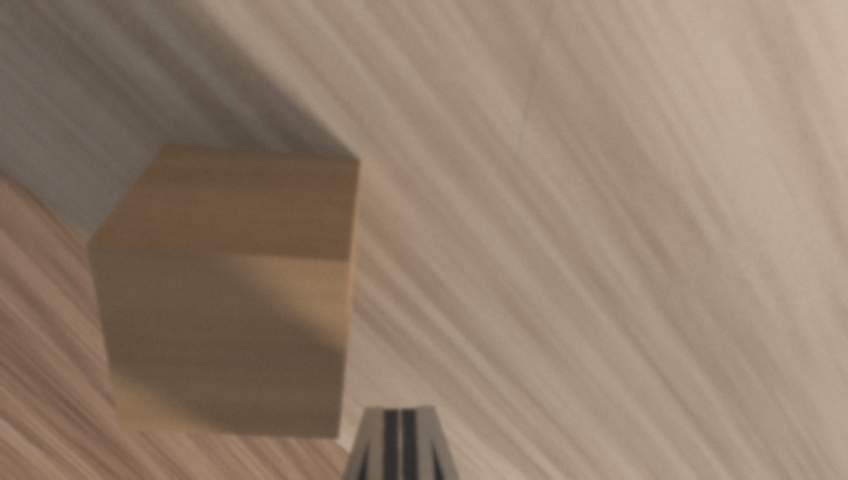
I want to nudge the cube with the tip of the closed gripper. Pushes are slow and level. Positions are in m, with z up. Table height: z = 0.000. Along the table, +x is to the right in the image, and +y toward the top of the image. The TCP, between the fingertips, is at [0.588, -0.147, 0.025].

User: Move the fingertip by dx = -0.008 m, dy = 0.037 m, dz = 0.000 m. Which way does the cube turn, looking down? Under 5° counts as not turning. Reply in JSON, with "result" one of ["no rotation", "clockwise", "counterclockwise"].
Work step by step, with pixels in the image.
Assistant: The push goes from [400, 437] to [333, 249].
In the image, it goes mostly up.
The center of mass is at [248, 285]. Projected to the push's height, it's at [237, 319].
The push's line passes right of the center of mass.
Pushing up, right of the center of mass, turns it counterclockwise.
Answer: {"result": "counterclockwise"}
